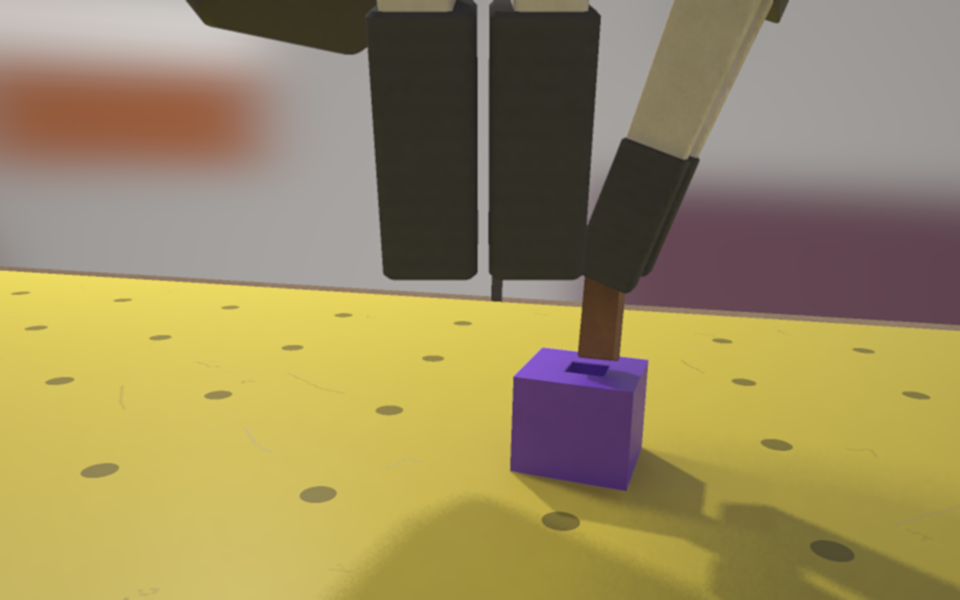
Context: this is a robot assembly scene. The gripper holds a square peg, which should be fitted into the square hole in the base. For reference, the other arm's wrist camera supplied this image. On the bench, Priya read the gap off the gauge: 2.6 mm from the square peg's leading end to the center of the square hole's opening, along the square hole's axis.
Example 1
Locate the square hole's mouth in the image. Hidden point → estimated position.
(587, 368)

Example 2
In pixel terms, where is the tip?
(598, 359)

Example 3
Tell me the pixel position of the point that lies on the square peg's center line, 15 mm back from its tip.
(604, 288)

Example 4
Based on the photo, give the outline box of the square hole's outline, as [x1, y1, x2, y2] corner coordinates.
[564, 361, 609, 376]

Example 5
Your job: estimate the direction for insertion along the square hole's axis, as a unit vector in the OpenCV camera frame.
[-0.03, 0.98, 0.22]

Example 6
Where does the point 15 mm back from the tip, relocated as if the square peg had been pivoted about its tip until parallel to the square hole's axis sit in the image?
(602, 289)

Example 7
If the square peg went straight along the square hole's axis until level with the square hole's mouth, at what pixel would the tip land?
(597, 371)

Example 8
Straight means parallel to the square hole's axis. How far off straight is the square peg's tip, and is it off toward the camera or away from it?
16°, toward the camera

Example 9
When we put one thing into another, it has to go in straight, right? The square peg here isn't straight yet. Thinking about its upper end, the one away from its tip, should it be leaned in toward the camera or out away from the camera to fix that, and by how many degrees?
In toward the camera, 16 degrees.

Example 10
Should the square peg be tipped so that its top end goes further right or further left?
left

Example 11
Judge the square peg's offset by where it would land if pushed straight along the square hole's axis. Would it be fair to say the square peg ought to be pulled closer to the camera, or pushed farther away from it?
pushed

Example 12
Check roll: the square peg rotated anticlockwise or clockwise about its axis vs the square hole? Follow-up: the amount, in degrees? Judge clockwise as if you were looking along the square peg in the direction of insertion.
clockwise, 2 degrees

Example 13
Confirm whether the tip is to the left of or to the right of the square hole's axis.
right

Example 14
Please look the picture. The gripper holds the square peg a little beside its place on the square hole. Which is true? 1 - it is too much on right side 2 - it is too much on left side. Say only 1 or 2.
1
